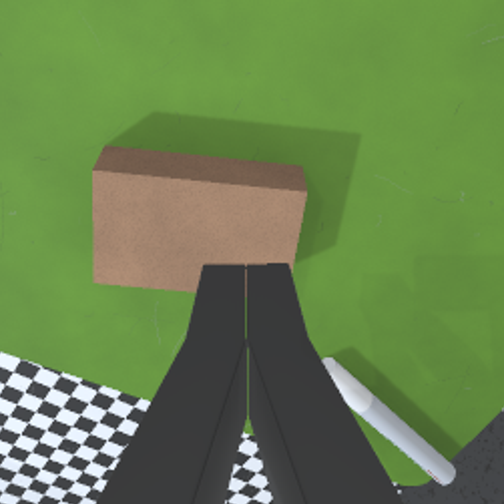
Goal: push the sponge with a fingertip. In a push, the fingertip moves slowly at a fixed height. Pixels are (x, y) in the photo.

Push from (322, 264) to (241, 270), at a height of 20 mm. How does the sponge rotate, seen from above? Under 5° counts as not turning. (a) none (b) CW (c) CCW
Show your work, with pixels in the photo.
In the photo, it goes mostly left.
The center of mass is at (197, 224). Projected to the push's height, it's at (196, 229).
The push's line passes below the center of mass.
Pushing left, below the center of mass, turns it clockwise.
Answer: b
